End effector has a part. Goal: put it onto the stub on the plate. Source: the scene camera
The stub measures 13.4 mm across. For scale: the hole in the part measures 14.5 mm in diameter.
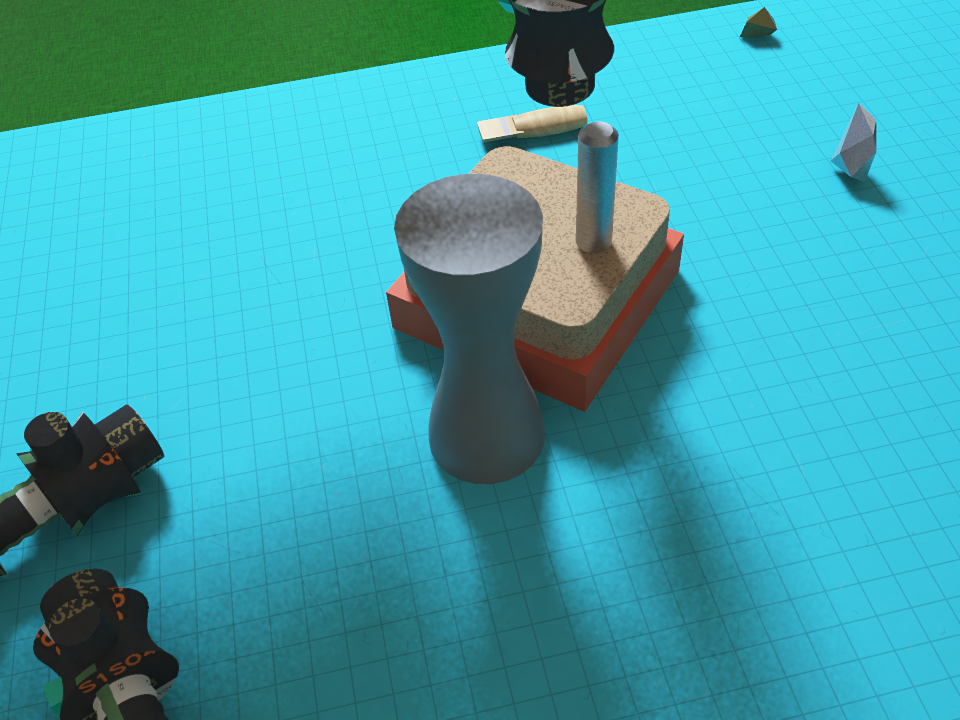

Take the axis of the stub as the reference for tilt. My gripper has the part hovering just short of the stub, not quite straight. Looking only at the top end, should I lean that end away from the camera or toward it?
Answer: Away from the camera.
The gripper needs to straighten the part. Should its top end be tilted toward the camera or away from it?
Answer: away
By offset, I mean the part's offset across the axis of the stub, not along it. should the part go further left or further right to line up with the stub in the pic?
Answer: further right
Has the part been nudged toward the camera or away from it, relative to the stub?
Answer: Away from it
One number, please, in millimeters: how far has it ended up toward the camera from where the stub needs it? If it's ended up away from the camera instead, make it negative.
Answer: -8 mm
